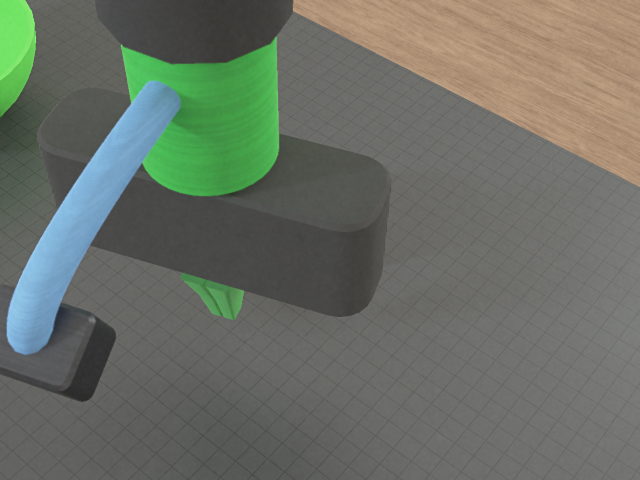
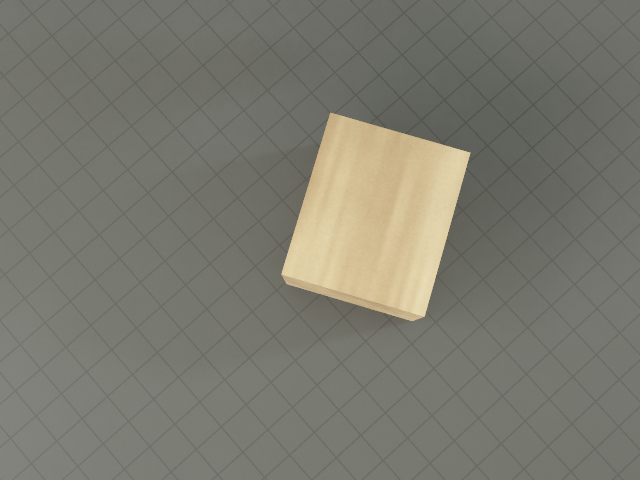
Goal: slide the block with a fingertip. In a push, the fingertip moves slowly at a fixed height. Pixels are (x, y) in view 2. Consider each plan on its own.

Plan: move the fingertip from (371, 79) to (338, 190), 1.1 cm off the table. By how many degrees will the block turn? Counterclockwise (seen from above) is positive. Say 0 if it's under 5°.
24

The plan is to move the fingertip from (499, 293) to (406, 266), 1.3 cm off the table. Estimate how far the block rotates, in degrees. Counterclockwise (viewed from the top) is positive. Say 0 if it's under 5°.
-14

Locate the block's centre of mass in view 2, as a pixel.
(373, 222)
